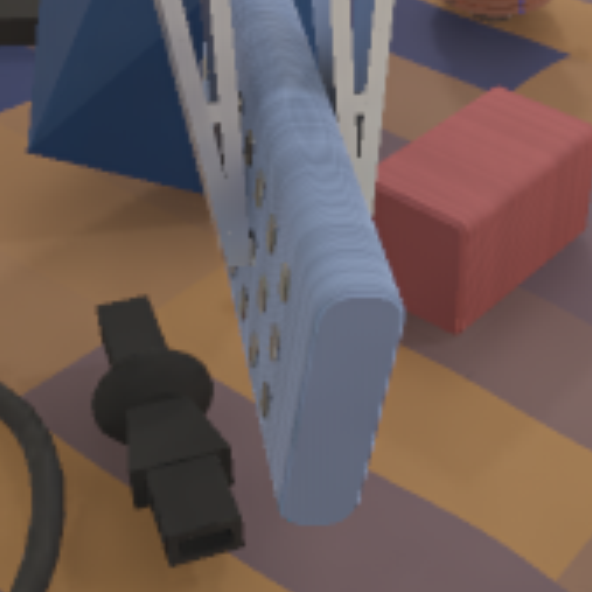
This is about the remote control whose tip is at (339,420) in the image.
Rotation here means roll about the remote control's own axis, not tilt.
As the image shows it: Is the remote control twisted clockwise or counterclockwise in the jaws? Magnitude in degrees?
clockwise, 8.0°
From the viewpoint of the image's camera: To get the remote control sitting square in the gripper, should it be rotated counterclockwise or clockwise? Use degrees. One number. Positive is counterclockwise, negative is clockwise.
8.0
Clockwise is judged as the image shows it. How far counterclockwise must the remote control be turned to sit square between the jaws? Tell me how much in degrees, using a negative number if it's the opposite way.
8.0
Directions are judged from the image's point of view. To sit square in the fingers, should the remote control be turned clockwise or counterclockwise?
counterclockwise
